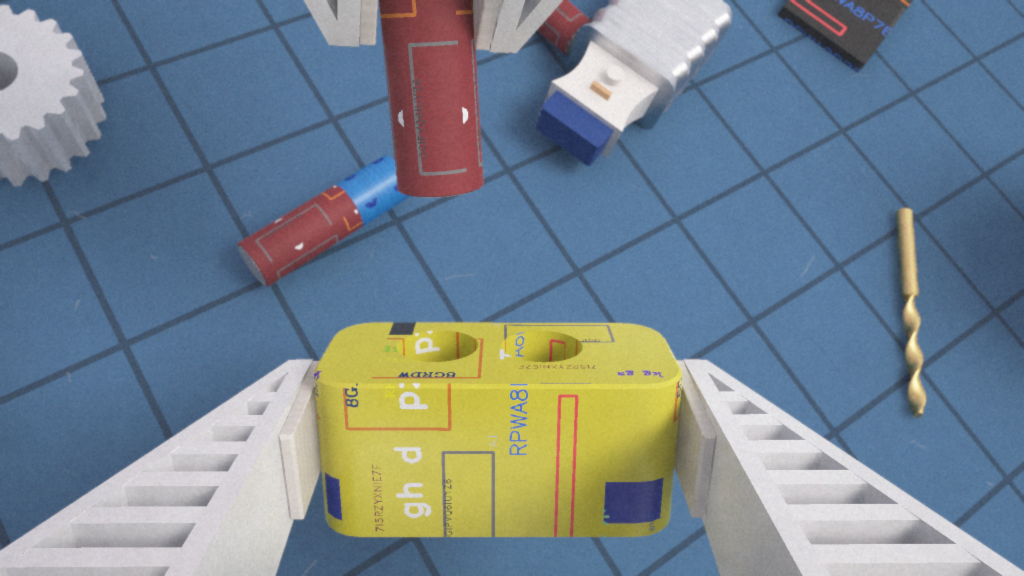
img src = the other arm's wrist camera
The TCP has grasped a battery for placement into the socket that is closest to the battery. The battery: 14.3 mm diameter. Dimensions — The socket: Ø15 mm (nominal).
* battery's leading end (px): [440, 188]
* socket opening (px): [437, 345]
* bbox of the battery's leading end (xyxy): [397, 178, 483, 198]
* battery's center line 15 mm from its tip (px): [433, 96]
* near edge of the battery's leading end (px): [441, 198]
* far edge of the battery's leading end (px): [440, 179]
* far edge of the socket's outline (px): [437, 330]
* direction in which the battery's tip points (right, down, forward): [0.05, 0.94, 0.35]
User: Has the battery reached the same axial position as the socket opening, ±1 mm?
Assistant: no
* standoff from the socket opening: 30.2 mm
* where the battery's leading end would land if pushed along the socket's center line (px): [444, 355]
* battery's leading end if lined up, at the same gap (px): [433, 183]
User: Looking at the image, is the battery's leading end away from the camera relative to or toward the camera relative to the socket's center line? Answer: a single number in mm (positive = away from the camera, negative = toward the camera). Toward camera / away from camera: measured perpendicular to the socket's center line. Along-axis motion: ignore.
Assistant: -4.5
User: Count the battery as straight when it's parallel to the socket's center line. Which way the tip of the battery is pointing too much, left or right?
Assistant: It points too much to the right.
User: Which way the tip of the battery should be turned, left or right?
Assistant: It should be turned to the left.
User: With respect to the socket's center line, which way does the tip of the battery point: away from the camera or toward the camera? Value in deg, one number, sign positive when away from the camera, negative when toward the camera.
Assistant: 2
